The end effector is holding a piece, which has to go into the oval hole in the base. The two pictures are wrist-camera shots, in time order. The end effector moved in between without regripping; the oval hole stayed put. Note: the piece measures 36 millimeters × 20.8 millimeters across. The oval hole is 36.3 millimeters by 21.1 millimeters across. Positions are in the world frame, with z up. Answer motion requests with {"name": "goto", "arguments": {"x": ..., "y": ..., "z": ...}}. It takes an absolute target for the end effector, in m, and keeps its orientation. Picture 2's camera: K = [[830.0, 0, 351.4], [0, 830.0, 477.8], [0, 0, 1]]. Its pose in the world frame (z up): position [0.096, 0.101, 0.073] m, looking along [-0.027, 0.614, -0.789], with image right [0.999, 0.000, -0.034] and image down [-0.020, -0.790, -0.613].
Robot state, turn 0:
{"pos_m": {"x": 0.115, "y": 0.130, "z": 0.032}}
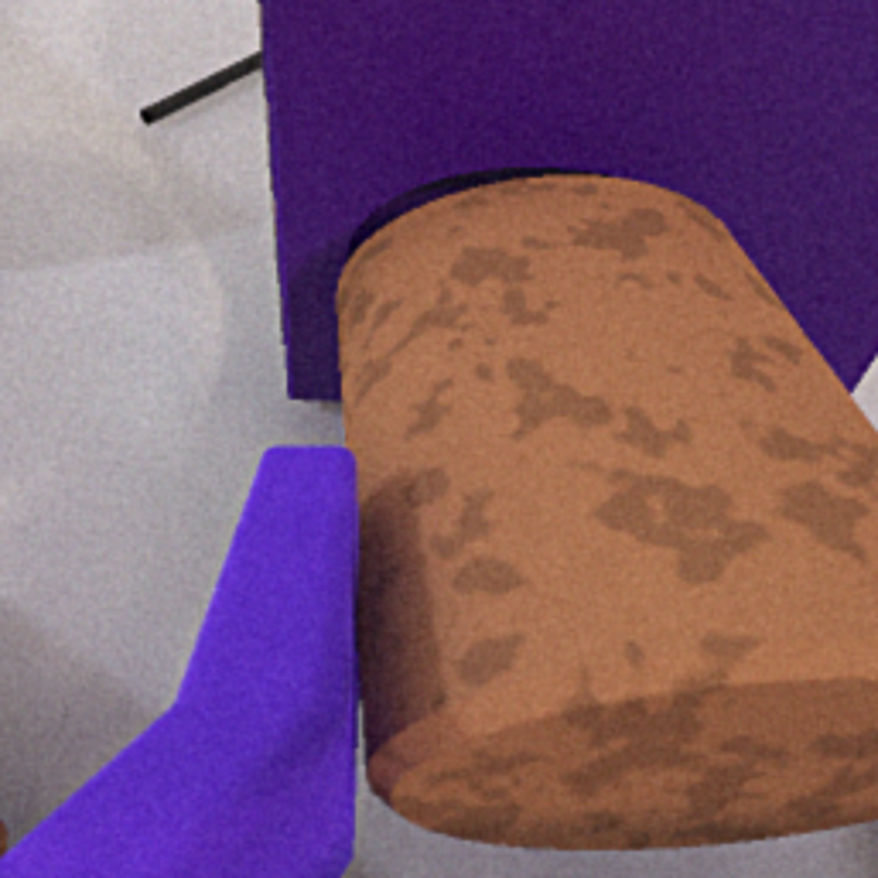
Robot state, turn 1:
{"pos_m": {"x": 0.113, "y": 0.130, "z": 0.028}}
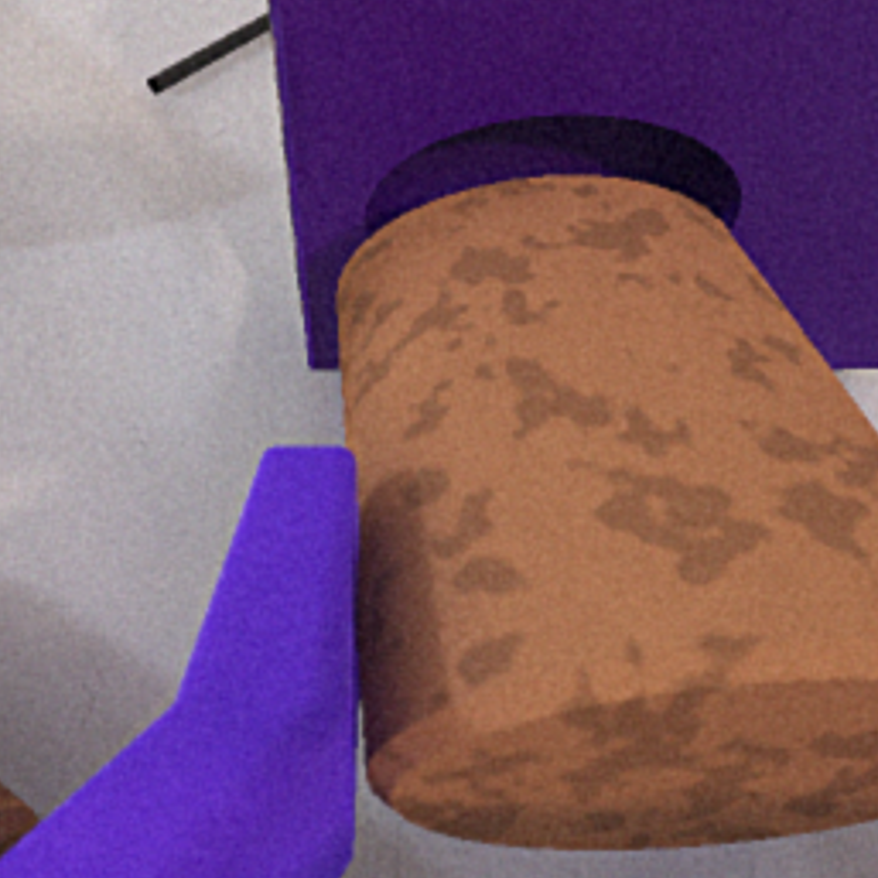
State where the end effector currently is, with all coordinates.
{"x": 0.113, "y": 0.130, "z": 0.028}

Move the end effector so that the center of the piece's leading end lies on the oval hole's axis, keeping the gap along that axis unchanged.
{"name": "goto", "arguments": {"x": 0.116, "y": 0.130, "z": 0.028}}

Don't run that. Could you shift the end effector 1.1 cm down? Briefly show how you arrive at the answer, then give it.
Now at {"x": 0.113, "y": 0.130, "z": 0.028}
Move by {"x": 0.000, "y": 0.000, "z": -0.011}
x: 0.113 + 0.000 = 0.113
y: 0.130 + 0.000 = 0.130
z: 0.028 - 0.011 = 0.017
Answer: {"name": "goto", "arguments": {"x": 0.113, "y": 0.130, "z": 0.017}}
